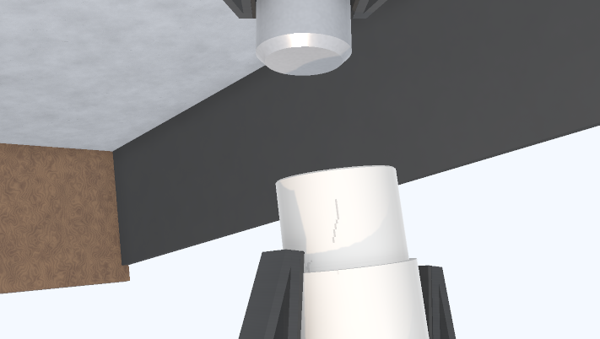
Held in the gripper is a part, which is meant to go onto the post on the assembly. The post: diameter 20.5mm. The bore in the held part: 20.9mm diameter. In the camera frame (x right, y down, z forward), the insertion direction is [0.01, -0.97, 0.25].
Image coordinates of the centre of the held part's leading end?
(335, 175)

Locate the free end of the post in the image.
(303, 61)

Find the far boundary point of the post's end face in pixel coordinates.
(304, 75)

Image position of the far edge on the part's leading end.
(333, 181)

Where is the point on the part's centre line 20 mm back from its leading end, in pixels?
(347, 275)

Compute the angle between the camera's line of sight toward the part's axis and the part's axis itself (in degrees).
83.8

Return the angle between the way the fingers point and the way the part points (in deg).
11.2

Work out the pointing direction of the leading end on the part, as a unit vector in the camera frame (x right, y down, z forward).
[-0.11, -0.98, 0.18]

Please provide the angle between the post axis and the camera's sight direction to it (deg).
68.2

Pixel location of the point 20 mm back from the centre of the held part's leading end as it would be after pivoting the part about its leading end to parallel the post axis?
(337, 275)

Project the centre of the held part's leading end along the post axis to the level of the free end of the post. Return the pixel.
(332, 64)

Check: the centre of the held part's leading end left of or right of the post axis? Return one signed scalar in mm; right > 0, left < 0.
6

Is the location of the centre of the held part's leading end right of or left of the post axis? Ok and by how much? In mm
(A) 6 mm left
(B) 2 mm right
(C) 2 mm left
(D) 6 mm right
D

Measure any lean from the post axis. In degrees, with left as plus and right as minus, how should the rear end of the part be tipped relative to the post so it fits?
+6.3°

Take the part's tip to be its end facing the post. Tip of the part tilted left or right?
Left

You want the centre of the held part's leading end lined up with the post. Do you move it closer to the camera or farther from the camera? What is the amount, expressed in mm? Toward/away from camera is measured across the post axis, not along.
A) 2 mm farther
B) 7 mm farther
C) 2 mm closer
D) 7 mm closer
C

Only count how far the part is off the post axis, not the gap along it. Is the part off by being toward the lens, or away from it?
Away from the lens, 2 mm.

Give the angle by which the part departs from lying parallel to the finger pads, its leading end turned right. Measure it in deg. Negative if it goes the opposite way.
-11.2

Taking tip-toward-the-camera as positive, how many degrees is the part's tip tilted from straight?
4.3 degrees

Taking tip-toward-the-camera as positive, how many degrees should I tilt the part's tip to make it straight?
-4.3 degrees
